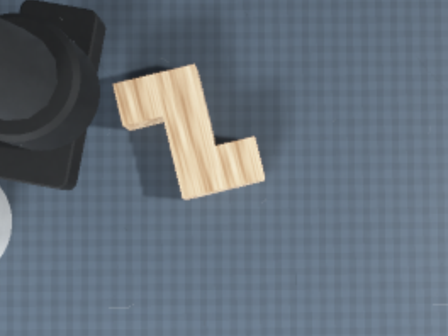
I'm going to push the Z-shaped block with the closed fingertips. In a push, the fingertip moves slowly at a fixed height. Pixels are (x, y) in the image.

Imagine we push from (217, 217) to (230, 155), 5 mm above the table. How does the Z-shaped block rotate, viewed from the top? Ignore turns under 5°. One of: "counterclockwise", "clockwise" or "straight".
counterclockwise

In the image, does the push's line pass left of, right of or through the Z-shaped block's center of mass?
Right of it

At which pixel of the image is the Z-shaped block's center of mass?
(190, 133)

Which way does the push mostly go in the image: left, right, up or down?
up
